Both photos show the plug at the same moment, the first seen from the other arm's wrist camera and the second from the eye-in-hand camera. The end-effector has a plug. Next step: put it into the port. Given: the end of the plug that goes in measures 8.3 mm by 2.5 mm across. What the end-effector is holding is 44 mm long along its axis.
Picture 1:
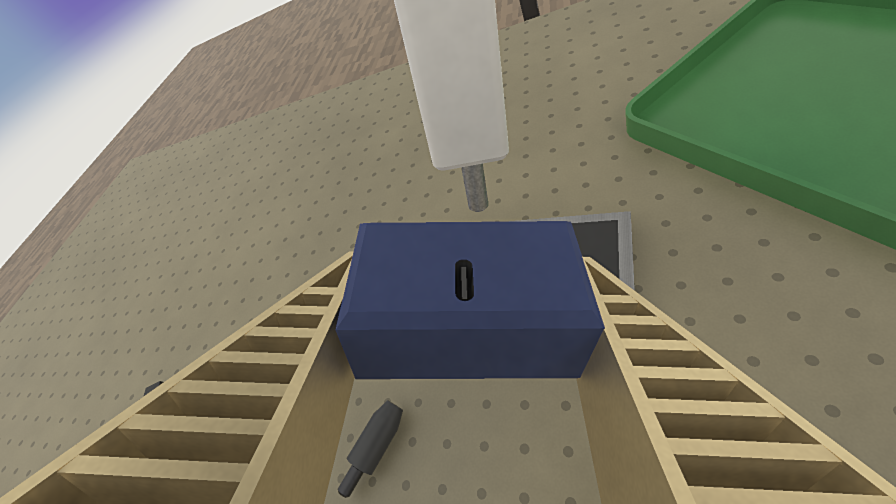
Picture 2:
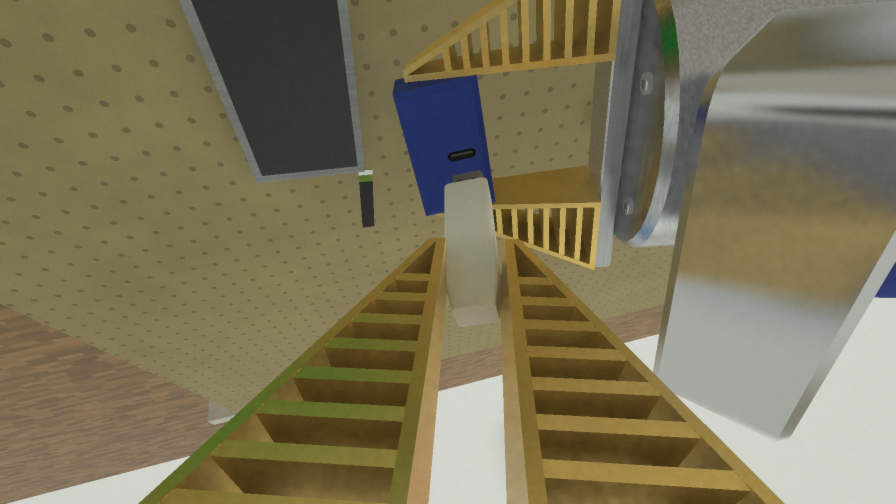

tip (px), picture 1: (476, 194)
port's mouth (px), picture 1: (464, 279)
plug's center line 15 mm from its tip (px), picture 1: (457, 75)
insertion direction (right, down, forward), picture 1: [0.01, 0.69, 0.72]
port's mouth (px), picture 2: (461, 154)
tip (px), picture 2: (467, 175)
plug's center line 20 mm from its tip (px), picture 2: (470, 228)
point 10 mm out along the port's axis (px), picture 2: (465, 168)
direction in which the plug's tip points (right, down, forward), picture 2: [-0.01, -0.74, 0.68]
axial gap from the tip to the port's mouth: 17 mm
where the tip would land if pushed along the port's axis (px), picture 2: (461, 150)
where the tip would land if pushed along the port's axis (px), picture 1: (472, 279)

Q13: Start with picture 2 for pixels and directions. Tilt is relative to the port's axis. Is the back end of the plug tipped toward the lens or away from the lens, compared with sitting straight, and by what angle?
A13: Away from the lens, 9.8°

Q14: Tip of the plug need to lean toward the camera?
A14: No

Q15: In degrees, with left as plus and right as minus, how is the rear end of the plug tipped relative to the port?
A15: +5.7°

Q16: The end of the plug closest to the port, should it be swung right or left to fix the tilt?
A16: It should be swung left.

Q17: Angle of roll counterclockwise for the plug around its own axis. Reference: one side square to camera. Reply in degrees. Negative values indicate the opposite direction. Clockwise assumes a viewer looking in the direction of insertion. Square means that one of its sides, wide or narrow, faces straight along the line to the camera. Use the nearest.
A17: 8.2

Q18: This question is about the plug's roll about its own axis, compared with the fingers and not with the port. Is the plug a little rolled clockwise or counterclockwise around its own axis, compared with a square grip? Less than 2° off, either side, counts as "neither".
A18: counterclockwise

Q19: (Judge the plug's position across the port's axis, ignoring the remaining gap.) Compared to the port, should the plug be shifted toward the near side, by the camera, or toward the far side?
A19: Toward the far side, 1 mm.

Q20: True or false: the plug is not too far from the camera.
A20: True

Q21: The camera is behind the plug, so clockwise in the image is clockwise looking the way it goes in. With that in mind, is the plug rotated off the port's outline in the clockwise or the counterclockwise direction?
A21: It's rotated off in the counterclockwise direction.

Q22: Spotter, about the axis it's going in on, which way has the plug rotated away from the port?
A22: Counterclockwise
